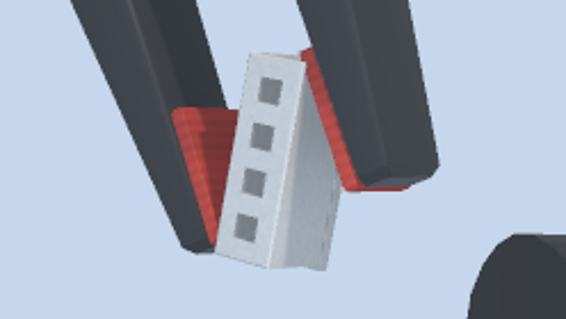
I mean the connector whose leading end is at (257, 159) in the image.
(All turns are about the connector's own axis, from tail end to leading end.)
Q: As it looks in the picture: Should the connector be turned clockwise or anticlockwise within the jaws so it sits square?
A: anticlockwise

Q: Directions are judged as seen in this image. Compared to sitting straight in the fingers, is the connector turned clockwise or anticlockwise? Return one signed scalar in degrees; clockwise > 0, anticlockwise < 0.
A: 32

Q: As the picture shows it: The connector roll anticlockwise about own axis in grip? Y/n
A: no

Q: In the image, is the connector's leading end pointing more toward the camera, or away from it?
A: toward

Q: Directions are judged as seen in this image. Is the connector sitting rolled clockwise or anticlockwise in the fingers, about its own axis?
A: clockwise
